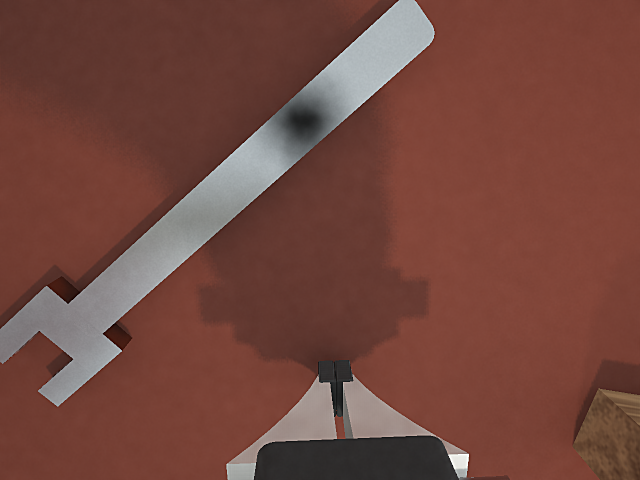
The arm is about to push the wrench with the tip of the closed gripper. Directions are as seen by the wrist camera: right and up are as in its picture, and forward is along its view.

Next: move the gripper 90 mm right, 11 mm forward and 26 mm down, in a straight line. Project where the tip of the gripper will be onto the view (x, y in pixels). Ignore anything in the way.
(531, 427)

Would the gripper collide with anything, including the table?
No.

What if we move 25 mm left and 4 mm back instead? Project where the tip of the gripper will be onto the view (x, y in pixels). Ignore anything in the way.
(273, 380)

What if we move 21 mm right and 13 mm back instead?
(388, 388)

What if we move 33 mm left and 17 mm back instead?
(247, 392)

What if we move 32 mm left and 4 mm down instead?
(257, 387)
